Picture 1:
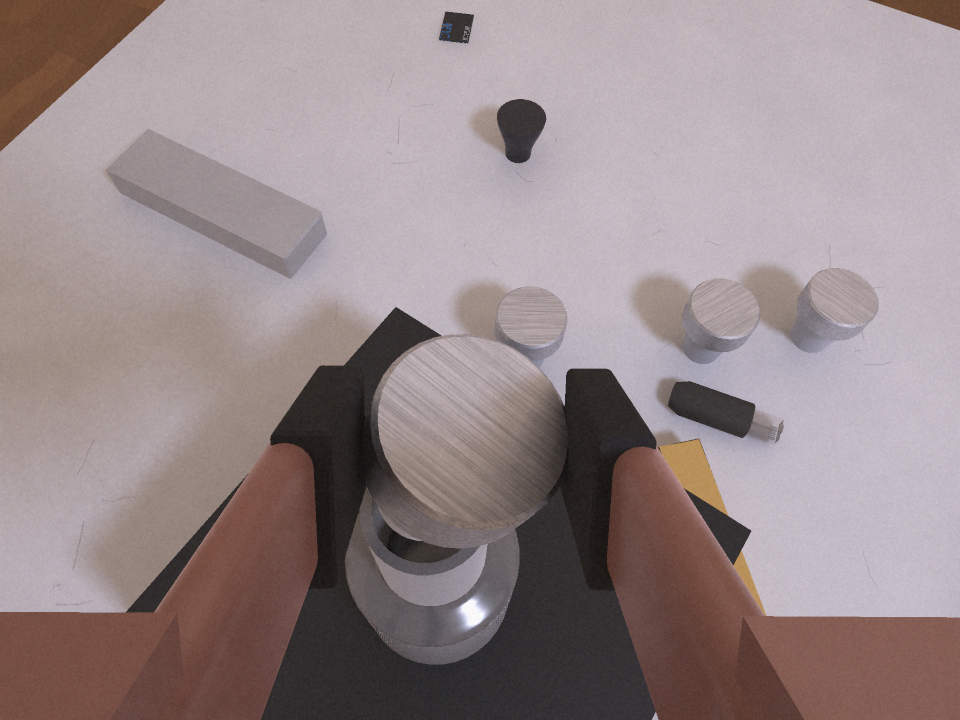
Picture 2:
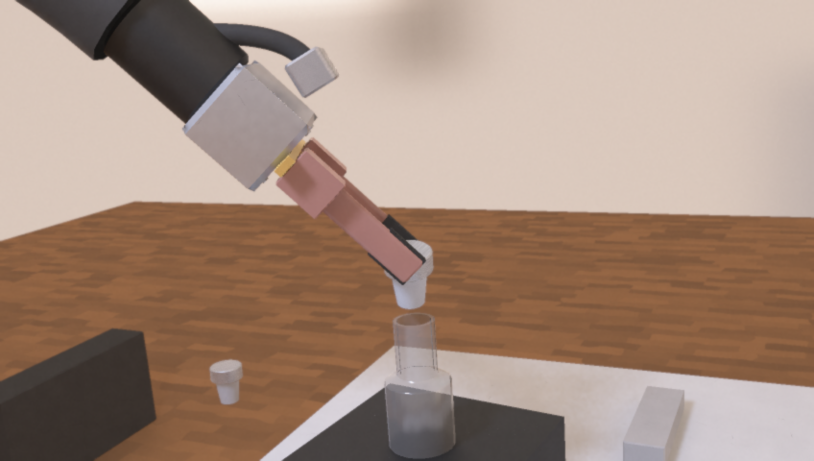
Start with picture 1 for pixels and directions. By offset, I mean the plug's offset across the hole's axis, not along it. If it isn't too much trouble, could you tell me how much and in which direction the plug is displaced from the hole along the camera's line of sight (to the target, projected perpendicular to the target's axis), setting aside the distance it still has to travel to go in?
1 mm toward the camera
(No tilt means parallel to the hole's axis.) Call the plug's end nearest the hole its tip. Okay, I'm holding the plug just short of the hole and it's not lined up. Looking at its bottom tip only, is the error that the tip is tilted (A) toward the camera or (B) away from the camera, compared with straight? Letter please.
B
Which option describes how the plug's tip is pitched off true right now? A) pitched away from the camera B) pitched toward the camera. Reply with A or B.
A
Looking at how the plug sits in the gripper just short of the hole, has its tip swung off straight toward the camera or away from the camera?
Its tip has swung 3° away from the camera.
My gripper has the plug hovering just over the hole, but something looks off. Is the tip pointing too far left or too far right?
Too far left.
